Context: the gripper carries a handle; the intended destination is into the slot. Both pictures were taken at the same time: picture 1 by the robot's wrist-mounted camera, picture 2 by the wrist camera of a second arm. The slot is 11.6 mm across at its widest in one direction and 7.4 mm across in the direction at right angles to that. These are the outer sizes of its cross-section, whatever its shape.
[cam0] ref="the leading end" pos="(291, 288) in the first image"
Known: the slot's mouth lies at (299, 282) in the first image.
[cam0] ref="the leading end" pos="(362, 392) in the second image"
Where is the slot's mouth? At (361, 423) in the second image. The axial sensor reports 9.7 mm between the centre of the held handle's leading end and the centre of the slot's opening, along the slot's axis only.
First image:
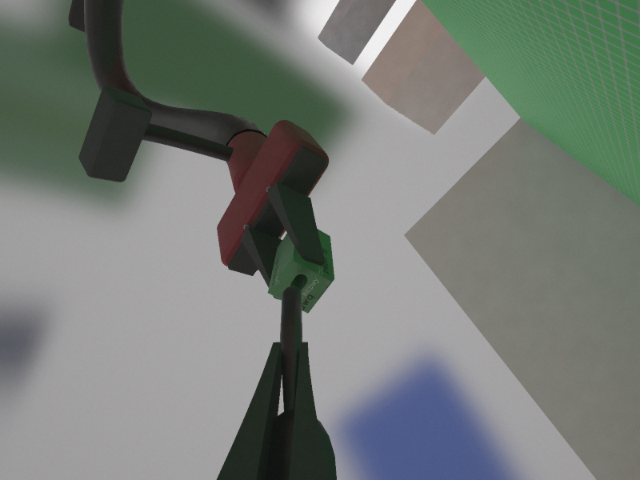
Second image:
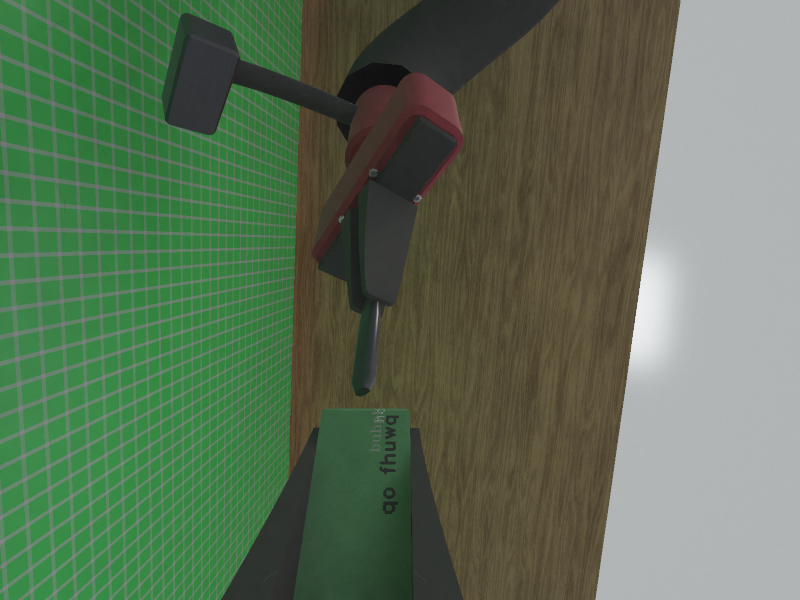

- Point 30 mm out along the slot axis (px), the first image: (296, 316)
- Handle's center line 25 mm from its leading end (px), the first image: (291, 321)
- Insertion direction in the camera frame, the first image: [-0.02, -0.43, 0.90]
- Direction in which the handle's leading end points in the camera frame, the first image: [-0.07, -0.47, 0.88]
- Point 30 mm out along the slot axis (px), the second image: (367, 353)
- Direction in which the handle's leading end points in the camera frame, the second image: [-0.02, 0.66, -0.75]
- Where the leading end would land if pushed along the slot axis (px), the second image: (360, 416)
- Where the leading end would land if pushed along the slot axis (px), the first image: (292, 279)
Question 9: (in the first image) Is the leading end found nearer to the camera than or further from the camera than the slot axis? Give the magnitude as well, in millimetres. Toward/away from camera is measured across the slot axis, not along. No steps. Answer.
2 mm nearer
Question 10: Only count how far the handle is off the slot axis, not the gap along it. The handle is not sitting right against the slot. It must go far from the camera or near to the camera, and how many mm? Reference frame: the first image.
Far from the camera, by 2 mm.
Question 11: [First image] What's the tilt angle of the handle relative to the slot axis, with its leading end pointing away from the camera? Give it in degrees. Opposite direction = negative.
-2
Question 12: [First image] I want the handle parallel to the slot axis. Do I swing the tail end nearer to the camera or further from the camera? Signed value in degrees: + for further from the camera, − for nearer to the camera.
-2
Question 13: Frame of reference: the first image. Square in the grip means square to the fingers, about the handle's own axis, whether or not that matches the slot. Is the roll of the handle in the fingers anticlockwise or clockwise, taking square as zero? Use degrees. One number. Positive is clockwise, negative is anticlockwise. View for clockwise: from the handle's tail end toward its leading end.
-13
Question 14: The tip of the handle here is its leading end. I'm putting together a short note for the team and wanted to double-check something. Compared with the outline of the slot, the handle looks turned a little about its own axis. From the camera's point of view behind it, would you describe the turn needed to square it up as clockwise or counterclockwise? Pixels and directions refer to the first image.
Counterclockwise
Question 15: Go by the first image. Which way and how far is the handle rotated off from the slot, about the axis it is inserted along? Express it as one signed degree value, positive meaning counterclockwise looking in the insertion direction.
-43°
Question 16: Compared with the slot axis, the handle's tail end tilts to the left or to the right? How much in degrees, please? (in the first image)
3° right
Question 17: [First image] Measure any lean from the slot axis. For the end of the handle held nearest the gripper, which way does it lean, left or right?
right
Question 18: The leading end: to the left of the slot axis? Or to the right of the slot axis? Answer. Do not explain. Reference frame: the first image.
Left
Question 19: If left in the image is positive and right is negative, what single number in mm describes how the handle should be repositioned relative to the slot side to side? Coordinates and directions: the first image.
-4 mm
